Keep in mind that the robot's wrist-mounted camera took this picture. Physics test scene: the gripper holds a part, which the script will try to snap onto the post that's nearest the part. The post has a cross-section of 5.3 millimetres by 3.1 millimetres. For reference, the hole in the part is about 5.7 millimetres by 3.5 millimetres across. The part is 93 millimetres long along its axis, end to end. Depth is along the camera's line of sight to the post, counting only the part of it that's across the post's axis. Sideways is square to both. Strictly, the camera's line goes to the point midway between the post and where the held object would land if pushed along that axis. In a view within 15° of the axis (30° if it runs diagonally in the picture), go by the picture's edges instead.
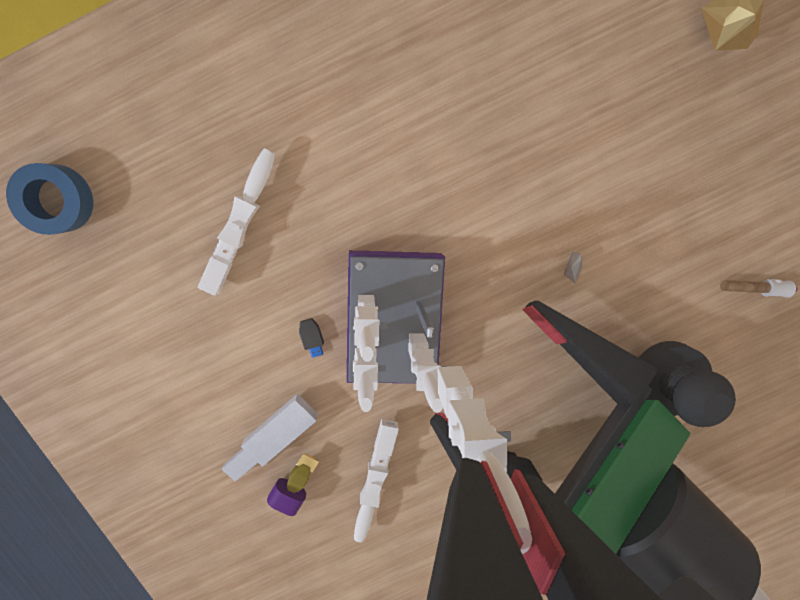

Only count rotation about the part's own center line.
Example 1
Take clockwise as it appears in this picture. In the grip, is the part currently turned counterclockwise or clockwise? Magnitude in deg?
counterclockwise, 20.7°
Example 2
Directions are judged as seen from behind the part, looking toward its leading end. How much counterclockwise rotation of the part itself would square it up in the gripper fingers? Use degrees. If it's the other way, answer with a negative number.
-20.7
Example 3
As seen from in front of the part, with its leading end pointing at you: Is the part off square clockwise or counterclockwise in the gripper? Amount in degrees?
clockwise, 20.7°
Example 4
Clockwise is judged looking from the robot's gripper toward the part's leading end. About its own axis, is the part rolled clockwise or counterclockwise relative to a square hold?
counterclockwise
